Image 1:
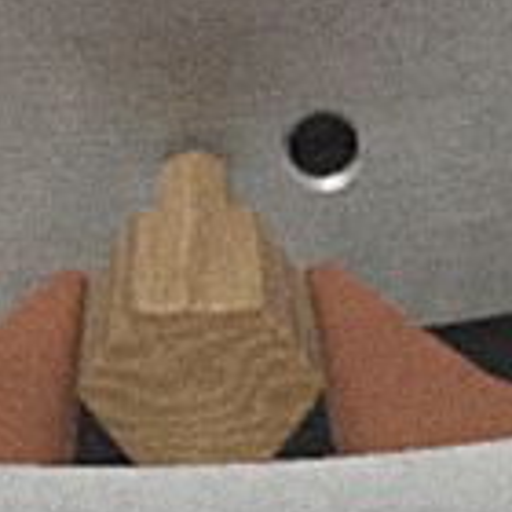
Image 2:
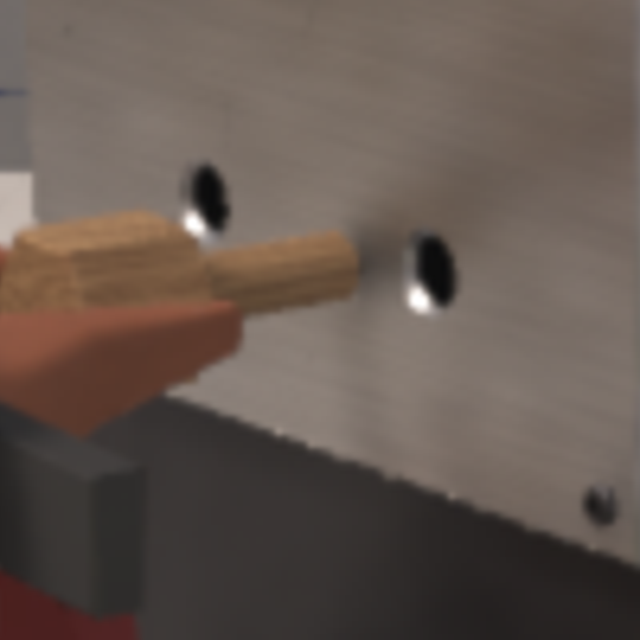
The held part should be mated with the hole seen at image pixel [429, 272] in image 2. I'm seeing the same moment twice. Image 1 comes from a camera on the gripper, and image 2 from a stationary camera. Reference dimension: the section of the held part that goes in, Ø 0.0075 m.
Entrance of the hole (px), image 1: [324, 150]
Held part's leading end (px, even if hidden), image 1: [194, 180]
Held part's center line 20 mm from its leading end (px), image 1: [197, 274]
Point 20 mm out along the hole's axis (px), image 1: [350, 236]
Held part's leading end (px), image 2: [345, 264]
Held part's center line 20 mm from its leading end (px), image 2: [192, 291]
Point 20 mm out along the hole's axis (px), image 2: [277, 299]
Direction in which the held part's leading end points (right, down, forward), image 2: [0.74, -0.28, 0.61]
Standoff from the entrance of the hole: 1.2 mm
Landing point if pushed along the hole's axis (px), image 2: [353, 263]
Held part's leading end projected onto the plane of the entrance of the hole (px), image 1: [194, 175]
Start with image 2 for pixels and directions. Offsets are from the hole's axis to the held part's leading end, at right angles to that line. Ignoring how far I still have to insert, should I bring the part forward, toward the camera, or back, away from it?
I should bring it forward.
